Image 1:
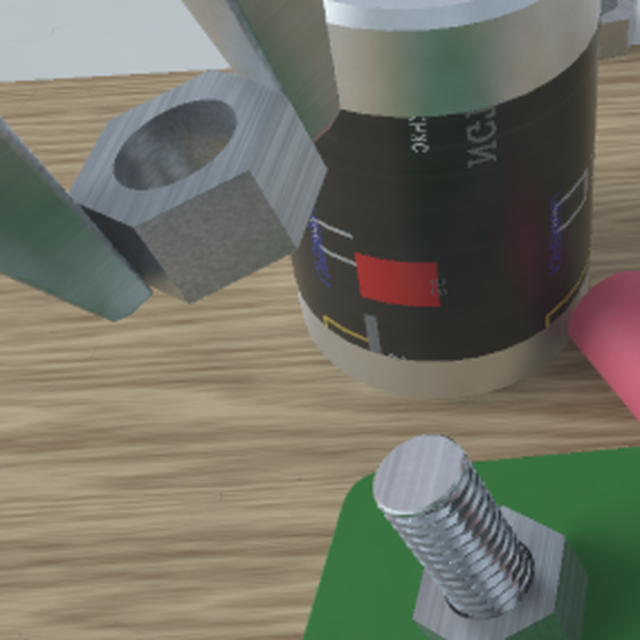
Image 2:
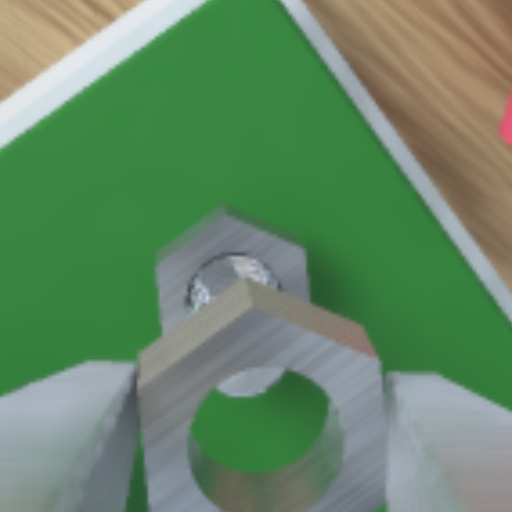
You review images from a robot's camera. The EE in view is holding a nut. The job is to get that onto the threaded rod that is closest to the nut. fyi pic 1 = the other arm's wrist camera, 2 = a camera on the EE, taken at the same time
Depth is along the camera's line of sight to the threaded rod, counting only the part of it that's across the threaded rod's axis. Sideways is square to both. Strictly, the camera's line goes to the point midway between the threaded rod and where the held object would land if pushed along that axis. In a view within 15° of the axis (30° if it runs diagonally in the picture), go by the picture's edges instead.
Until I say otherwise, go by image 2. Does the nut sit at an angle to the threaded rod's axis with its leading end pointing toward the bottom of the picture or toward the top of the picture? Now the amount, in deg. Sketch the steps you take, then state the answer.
Leading end at (257, 401)
10 mm back along its center line: (266, 443)
If it were straight, that would be at (264, 438)
The difference has a component of 5.8 px toward the bottom of the picture
At about 12.68 px/mm, that's 5.8 / 12.68 = 0.5 mm
Its back end leans asin(0.5 / 10) = 3° that way, so its leading end points toward the top of the picture
Answer: 3° up
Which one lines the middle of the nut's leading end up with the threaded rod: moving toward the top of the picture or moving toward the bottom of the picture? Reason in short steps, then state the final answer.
Leading end at (257, 401), threaded rod at (242, 345)
Gap along the axis ≈ 38.5 mm
Pushed straight on, it lands at (239, 302)
Its miss has a component of 43.2 px toward the top of the picture
Scale that way ≈ 8.9 px/mm
Offset = 43.2 / 8.9 = 4.9 mm
Answer: Down
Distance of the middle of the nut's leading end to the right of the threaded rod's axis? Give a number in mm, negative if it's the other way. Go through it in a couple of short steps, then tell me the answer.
Leading end at (257, 401), threaded rod at (242, 345)
Gap along the axis ≈ 38.5 mm
Pushed straight on, it lands at (239, 302)
Its miss has a component of 2.7 px to the left
Scale that way ≈ 8.89 px/mm
Offset = 2.7 / 8.89 = 0.3 mm
Answer: -0.3
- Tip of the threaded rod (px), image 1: (417, 472)
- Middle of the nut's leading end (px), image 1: (226, 223)
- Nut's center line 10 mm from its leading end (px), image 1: (175, 145)
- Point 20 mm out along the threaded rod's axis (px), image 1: (340, 360)
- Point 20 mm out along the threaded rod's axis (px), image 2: (250, 396)
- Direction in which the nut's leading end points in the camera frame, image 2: [-0.09, -0.04, 0.99]
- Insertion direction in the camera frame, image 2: [-0.08, 0.01, 1.00]
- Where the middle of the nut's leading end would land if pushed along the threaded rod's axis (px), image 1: (390, 457)
